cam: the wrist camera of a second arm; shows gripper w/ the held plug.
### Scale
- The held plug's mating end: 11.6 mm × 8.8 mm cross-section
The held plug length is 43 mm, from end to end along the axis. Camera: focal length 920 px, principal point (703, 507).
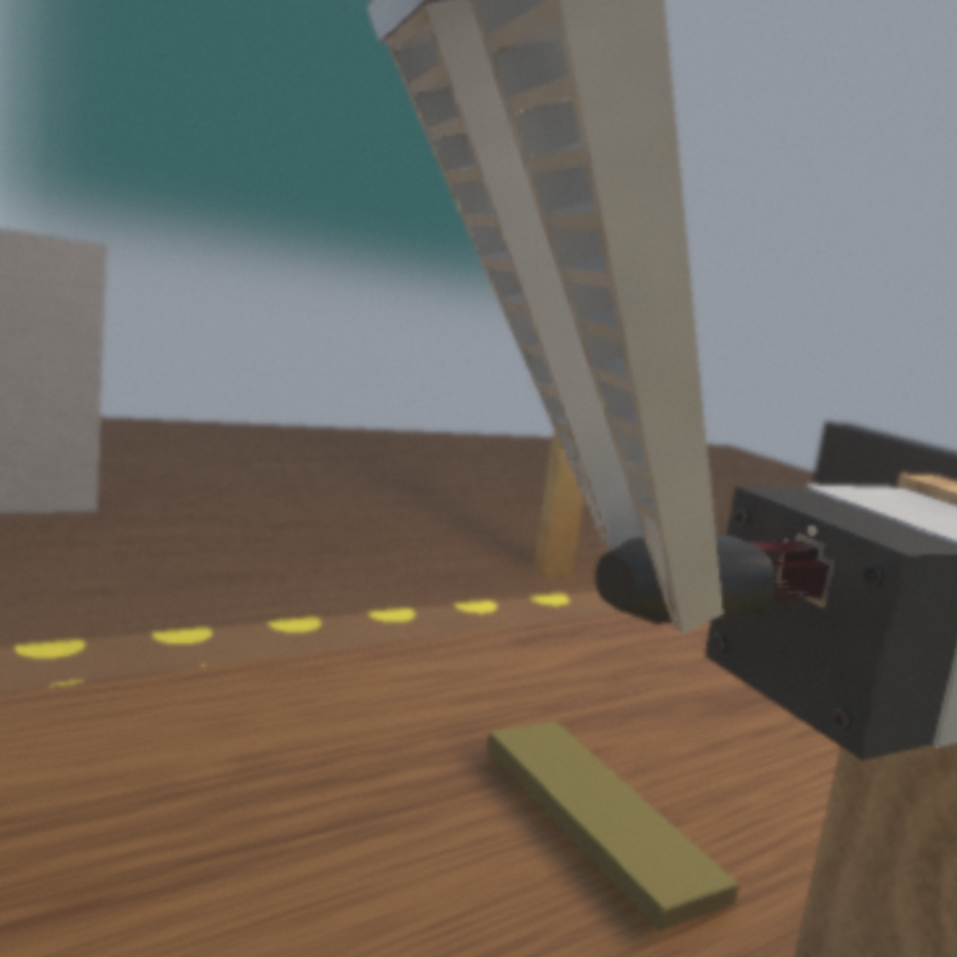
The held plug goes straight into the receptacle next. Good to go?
Yes. It's lined up and straight, so guide it straight in.
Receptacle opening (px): (804, 572)
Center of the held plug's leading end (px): (803, 573)
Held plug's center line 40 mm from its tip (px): (627, 581)
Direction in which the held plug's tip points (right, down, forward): [0.79, 0.01, 0.61]
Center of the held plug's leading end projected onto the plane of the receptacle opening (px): (804, 573)
